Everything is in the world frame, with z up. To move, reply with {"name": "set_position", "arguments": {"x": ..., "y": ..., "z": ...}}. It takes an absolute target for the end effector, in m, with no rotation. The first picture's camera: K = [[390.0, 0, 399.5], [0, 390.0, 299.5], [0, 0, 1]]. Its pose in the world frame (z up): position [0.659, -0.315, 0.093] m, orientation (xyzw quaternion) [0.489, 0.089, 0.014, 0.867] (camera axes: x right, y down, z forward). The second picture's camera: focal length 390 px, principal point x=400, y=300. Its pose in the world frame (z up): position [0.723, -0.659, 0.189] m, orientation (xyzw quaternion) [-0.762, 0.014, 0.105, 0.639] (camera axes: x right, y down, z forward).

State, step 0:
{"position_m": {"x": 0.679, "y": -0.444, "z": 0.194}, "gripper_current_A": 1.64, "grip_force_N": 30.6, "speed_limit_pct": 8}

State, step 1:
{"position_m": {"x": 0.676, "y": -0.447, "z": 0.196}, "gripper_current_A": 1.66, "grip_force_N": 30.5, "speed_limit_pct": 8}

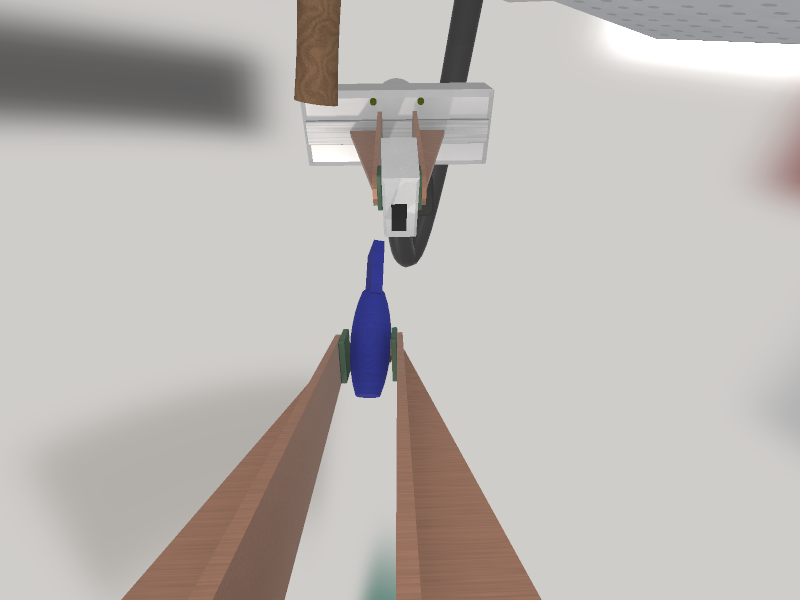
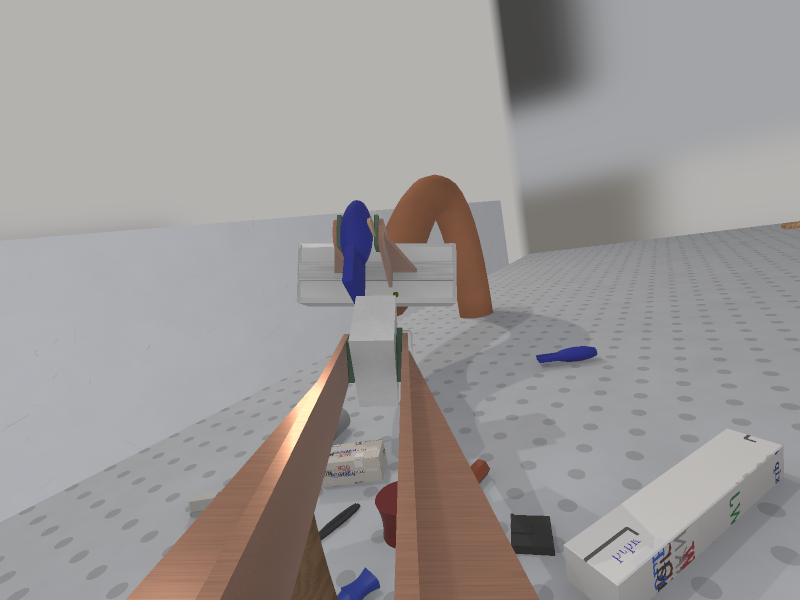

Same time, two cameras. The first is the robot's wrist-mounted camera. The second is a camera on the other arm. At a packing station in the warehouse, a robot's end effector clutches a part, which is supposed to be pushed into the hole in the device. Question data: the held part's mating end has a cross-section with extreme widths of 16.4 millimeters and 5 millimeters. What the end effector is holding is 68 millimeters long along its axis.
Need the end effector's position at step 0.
{"x": 0.679, "y": -0.444, "z": 0.194}
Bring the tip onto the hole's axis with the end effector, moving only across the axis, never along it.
{"name": "set_position", "arguments": {"x": 0.686, "y": -0.444, "z": 0.190}}
